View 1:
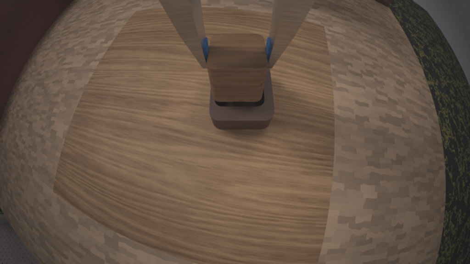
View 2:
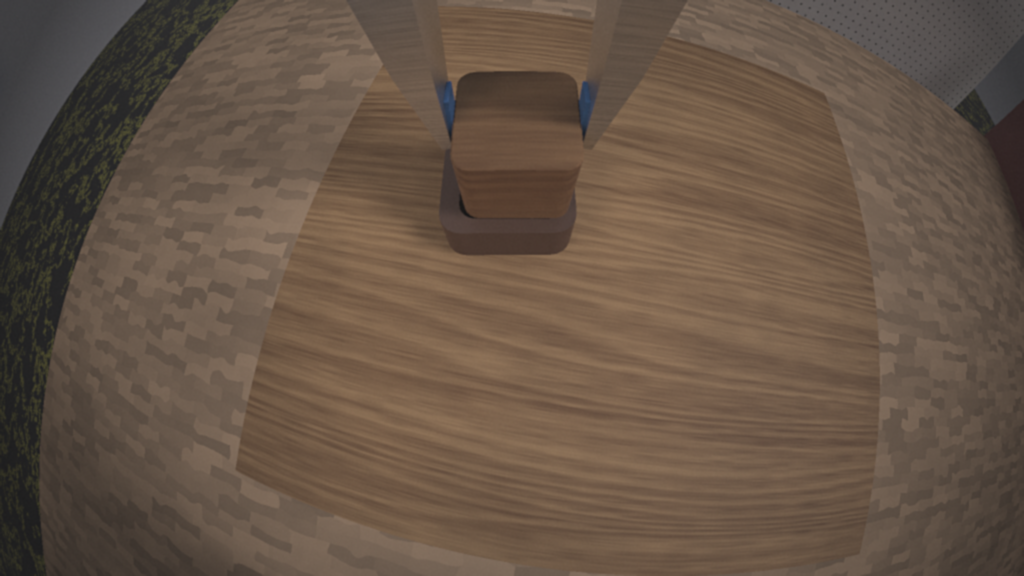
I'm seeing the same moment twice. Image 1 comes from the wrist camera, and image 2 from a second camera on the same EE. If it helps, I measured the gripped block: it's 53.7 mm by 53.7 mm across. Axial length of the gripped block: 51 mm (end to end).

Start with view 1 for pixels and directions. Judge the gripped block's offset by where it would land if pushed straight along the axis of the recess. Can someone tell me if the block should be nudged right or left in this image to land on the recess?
It should be nudged right.
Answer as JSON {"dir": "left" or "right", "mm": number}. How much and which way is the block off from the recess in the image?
{"dir": "left", "mm": 2.4}
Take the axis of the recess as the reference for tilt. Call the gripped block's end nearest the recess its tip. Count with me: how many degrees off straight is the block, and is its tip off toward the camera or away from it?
6 degrees, toward the camera.
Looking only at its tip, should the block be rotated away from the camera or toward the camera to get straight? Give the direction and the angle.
Away from the camera, 6°
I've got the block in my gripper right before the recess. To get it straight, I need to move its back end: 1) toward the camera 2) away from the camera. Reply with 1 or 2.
1
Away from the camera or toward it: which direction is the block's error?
Away from the camera.
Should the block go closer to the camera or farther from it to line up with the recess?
Closer
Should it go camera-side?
Yes.
